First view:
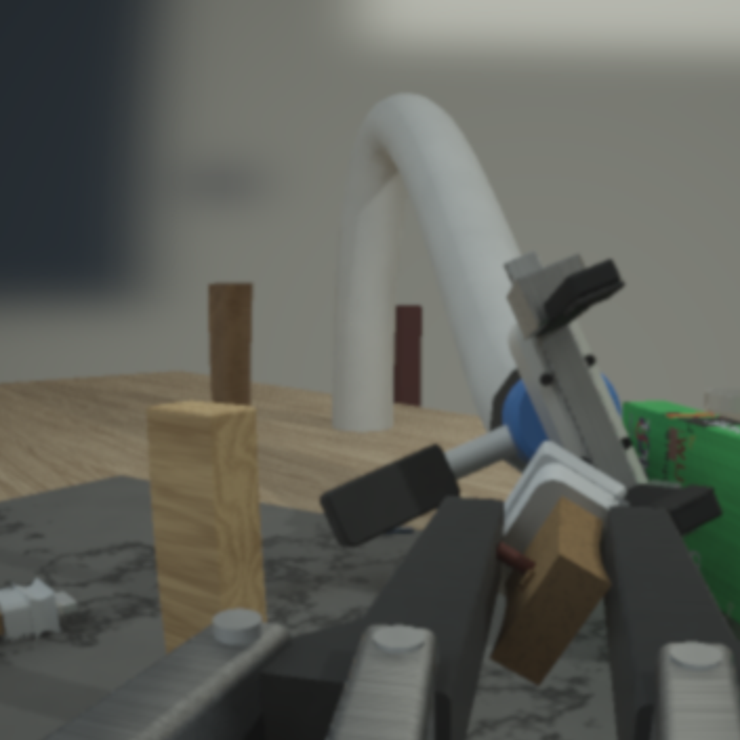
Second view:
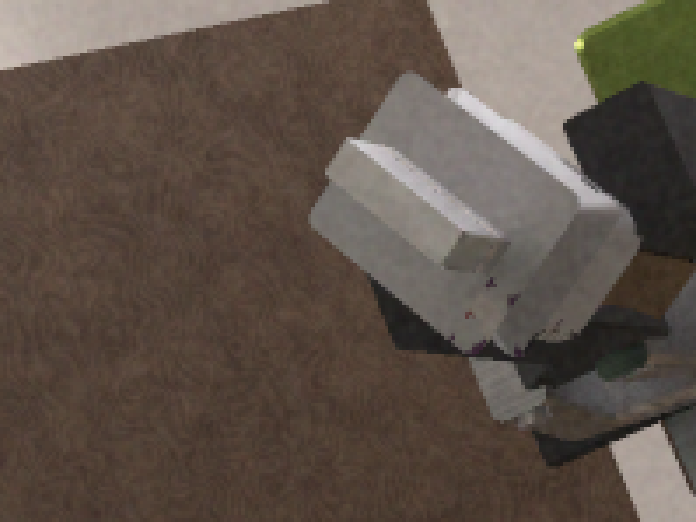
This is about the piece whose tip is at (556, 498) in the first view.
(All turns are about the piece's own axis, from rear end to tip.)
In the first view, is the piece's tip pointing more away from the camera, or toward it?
Away

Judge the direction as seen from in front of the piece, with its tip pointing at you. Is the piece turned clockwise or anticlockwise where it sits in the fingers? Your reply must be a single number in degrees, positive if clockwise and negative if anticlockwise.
-28.9

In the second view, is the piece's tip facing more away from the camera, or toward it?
Toward
